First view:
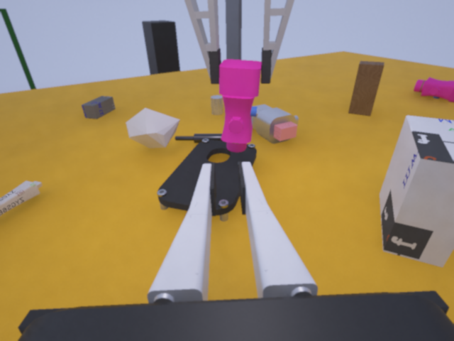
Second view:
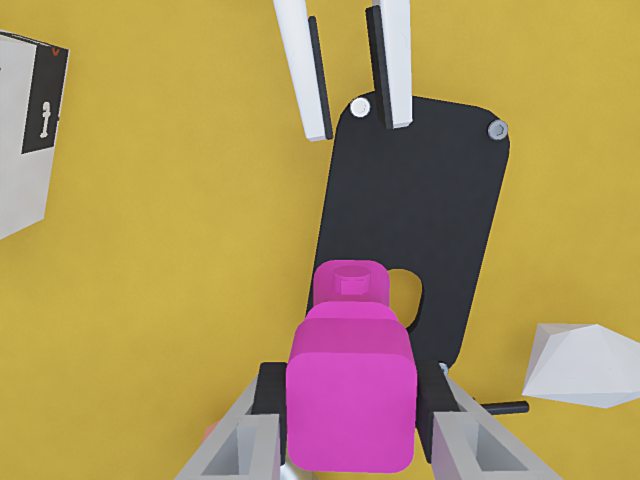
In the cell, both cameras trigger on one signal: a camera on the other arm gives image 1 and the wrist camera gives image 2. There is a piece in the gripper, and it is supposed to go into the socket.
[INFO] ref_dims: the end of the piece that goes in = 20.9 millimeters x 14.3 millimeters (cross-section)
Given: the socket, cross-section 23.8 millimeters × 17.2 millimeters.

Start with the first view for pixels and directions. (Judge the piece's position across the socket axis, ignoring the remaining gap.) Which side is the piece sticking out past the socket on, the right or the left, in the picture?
right
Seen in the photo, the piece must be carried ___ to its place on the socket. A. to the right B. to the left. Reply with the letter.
B
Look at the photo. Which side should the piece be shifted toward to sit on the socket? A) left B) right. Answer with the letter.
A
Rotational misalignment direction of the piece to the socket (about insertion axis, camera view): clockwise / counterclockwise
counterclockwise
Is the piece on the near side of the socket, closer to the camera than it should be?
Yes
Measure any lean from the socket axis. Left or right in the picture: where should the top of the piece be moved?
Left
